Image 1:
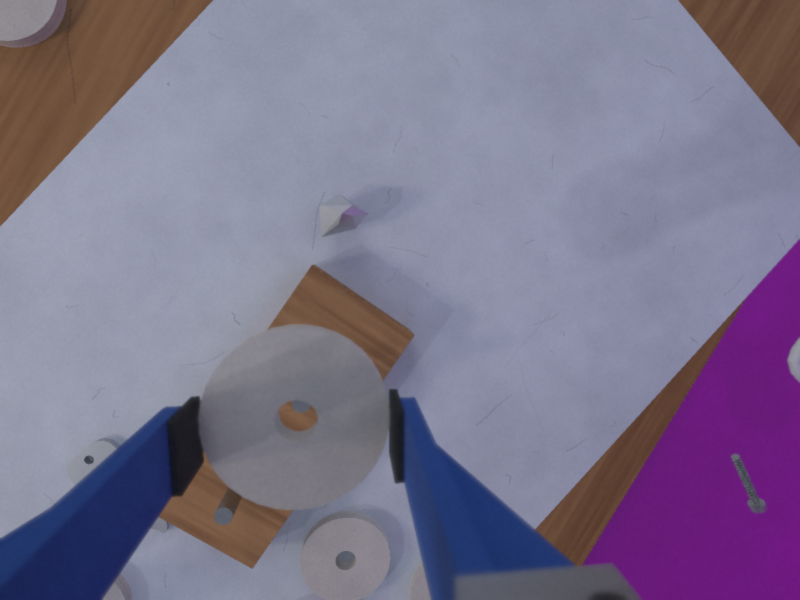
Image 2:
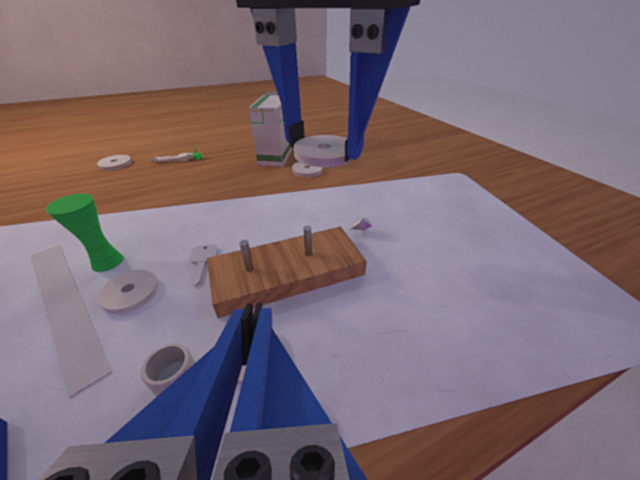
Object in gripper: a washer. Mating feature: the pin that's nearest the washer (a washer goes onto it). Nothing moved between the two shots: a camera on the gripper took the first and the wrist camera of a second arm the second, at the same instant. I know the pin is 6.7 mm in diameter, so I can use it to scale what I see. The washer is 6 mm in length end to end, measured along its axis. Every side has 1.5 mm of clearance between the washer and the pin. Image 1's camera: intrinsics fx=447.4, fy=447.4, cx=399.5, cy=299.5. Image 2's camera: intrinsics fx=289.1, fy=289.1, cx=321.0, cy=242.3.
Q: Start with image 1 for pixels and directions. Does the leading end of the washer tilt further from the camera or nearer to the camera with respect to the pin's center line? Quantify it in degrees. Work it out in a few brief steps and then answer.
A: If it were straight, the washer would be seen about 20° from end-on
It's seen about 20° from end-on
Its back end leans 20 - 20 = 0°
So: 0°
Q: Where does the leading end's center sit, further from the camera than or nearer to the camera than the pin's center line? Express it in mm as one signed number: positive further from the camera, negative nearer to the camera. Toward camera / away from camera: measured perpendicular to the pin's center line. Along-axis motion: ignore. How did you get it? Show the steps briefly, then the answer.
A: Image 1: leading end at x=299, y=411, pin at x=301, y=403
Image 2: leading end at x=324, y=154, pin at x=307, y=227
Let g be the gap along the axis, d the offset away from image 1's camera, and s the offset to the right in image 1
s ≈ 0.1 mm
In image 1 it looks 1.9 mm out along the axis: 0.32 g + 0.95 d = 1.9
In image 2 it looks 50.7 mm out along the axis: 0.81 g - 0.33 d - 0.49 s = 50.7
Solving: g = 55.8 mm, d = -16.8 mm
So: -16.8
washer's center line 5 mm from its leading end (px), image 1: x=296, y=419
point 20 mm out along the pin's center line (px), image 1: x=294, y=423
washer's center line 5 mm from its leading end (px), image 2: x=324, y=147
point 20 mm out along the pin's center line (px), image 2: x=306, y=206
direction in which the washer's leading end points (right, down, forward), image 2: [0.00, 0.77, 0.64]
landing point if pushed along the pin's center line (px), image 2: x=324, y=220
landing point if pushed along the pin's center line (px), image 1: x=316, y=359
